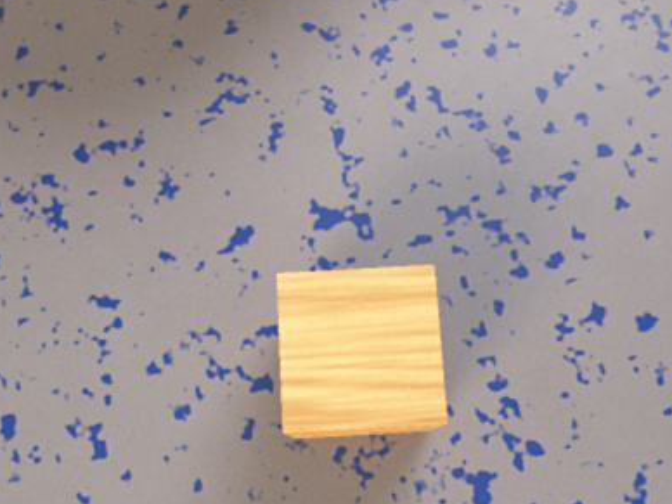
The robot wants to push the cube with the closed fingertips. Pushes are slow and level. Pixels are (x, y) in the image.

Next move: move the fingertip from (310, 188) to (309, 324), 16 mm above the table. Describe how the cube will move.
It slides, and turns counterclockwise by about 20° (seen from above).
